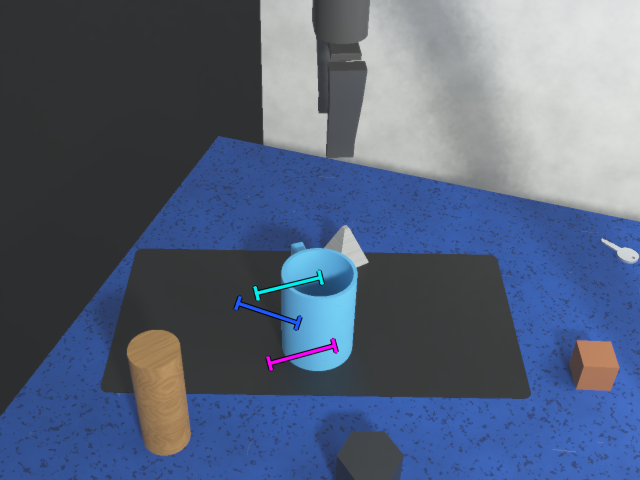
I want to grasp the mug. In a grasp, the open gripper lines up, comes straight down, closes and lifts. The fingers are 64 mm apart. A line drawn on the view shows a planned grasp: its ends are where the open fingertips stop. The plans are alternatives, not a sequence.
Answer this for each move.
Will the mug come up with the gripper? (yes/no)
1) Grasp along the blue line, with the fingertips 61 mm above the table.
no
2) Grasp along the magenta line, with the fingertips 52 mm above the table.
no
